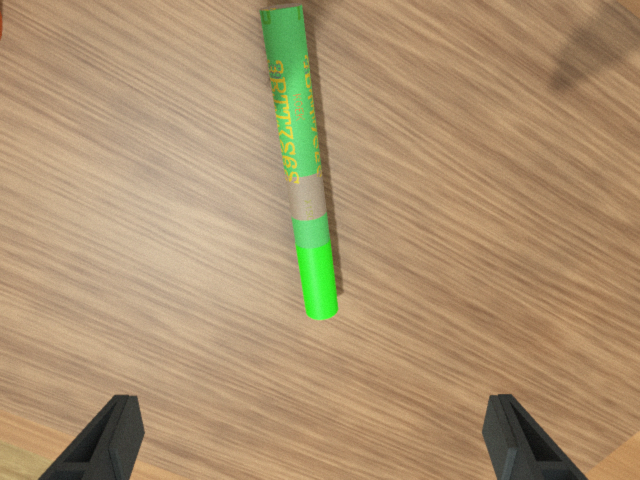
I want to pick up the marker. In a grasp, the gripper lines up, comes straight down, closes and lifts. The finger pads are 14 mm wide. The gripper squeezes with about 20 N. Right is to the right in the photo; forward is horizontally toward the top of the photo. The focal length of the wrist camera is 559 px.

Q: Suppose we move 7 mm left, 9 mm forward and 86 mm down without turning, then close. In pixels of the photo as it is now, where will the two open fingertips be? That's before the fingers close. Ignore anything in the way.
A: [180, 231] and [414, 232]

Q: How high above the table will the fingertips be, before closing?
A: 37 mm

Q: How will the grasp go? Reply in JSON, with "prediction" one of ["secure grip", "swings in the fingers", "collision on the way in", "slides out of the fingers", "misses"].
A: {"prediction": "misses"}
